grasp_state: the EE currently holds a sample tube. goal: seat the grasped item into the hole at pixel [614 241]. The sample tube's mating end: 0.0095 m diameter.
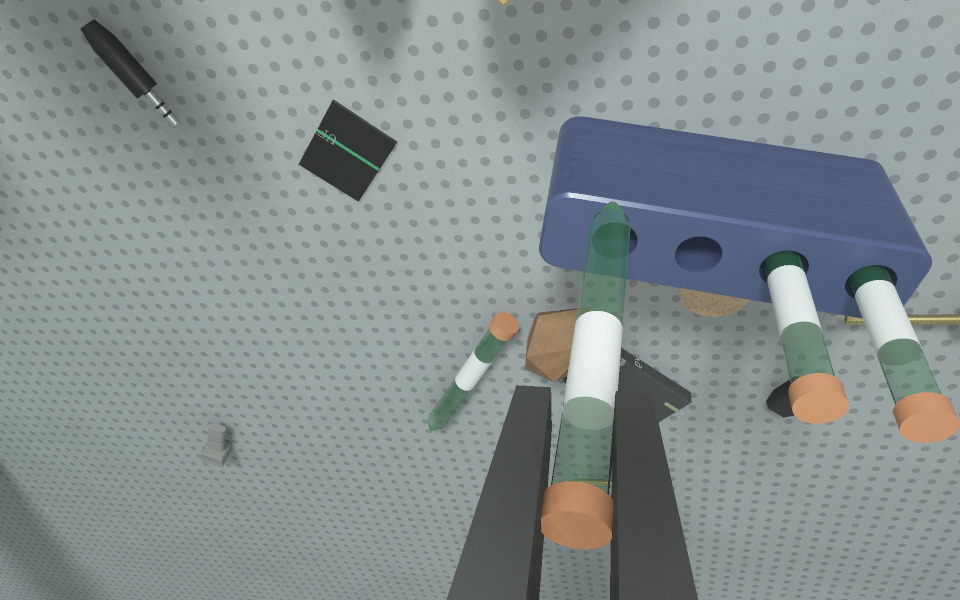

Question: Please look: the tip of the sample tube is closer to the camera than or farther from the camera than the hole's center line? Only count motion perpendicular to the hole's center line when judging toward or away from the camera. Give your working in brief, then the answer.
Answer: Leading end at x=612, y=205, hole at x=614, y=241
Gap along the axis ≈ 11.1 mm
Pushed straight in, it lands at x=613, y=181
Its miss has a component of 59.3 px closer to the camera
Scale that way ≈ 3.07 px/mm
Offset = 59.3 / 3.07 = 19.3 mm
Answer: Closer

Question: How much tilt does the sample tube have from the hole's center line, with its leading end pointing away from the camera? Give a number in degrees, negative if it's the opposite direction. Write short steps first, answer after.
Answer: Leading end at x=612, y=205
50 mm back along its center line: x=595, y=350
If it were straight, that would be at x=606, y=348
The difference has a component of 3.3 px farther from the camera
At about 3.57 px/mm, that's 3.3 / 3.57 = 0.9 mm
Its back end leans asin(0.9 / 50) = 1° that way, so its leading end points closer to the camera
Answer: -1

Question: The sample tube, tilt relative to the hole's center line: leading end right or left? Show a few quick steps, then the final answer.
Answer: Leading end at x=612, y=205
50 mm back along its center line: x=595, y=350
If it were straight, that would be at x=606, y=348
The difference has a component of 10.5 px left
At about 5.2 px/mm, that's 10.5 / 5.2 = 2.0 mm
Its back end leans asin(2.0 / 50) = 2° that way, so its leading end points right
Answer: Right
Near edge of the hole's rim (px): x=615, y=222
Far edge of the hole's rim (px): x=613, y=258
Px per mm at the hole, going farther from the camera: 2.9
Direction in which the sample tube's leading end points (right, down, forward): [0.21, -0.67, 0.71]
